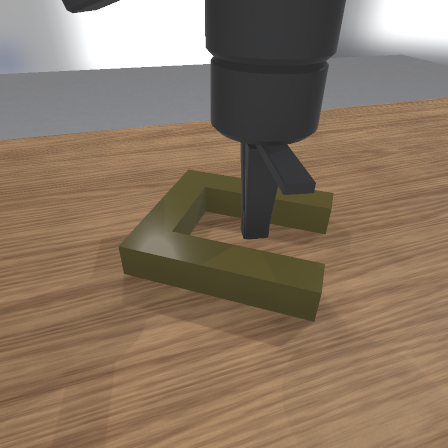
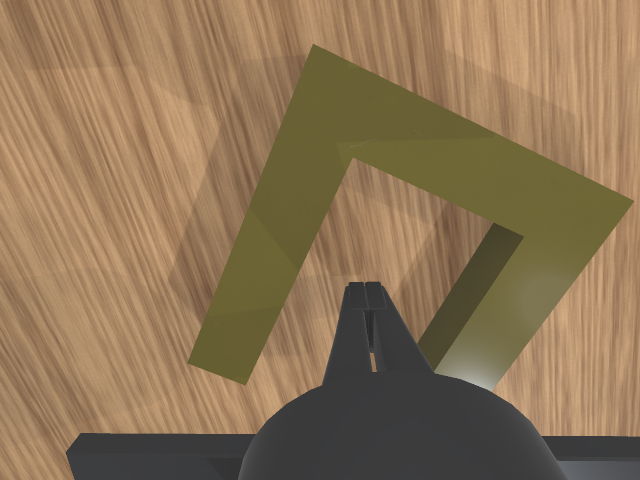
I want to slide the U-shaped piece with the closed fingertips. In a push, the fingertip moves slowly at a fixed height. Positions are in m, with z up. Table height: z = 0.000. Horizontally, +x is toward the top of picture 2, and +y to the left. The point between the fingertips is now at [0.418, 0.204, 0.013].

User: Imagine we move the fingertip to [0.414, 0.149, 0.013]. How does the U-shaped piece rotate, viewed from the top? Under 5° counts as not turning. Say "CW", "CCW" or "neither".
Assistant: CCW

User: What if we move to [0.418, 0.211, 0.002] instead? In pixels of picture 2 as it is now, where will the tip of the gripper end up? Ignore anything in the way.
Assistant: [345, 288]
